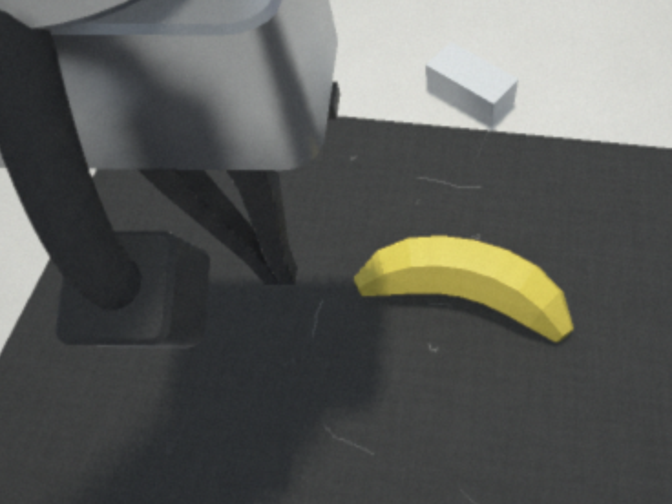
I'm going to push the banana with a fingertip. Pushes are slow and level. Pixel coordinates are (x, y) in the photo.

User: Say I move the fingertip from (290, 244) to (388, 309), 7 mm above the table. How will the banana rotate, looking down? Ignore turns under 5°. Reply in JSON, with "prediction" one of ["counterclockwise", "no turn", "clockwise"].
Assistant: {"prediction": "counterclockwise"}
